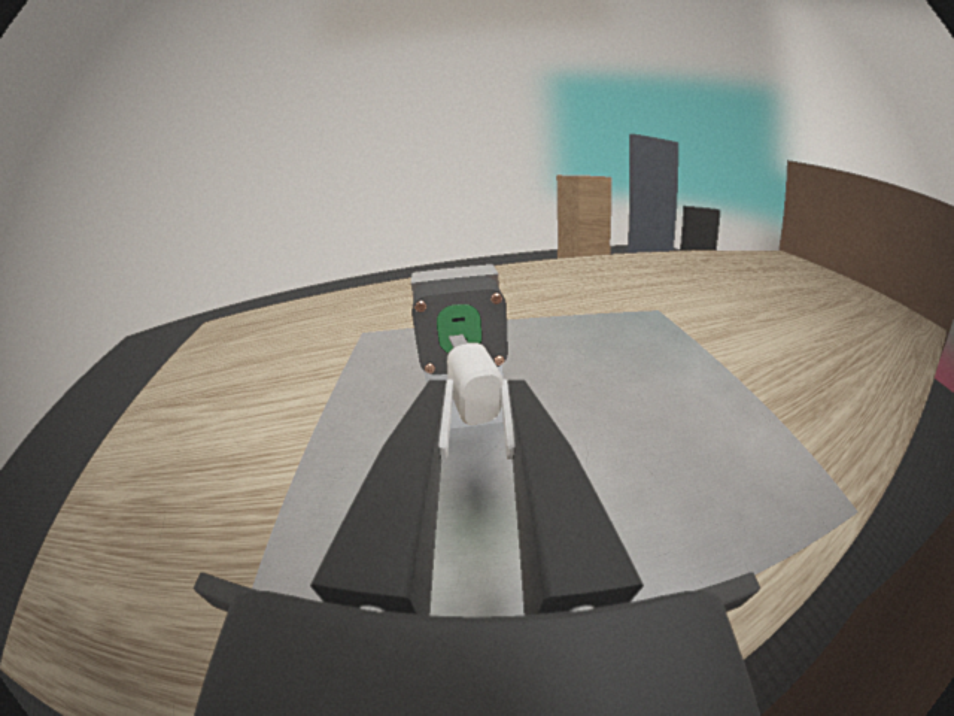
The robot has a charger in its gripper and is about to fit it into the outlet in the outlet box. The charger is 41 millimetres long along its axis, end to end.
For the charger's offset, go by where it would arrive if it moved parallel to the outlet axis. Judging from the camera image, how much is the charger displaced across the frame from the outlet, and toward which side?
3 mm toward the left

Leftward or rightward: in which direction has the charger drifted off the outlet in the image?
Leftward

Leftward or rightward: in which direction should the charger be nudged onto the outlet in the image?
Rightward

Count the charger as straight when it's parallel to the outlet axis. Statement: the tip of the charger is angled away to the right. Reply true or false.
false

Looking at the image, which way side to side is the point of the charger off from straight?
Left

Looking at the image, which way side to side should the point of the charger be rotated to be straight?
Right

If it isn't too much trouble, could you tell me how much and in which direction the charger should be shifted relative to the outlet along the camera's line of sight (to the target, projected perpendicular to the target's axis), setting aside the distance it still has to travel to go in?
4 mm away from the camera

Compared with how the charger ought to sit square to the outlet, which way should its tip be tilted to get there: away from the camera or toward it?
Away from the camera
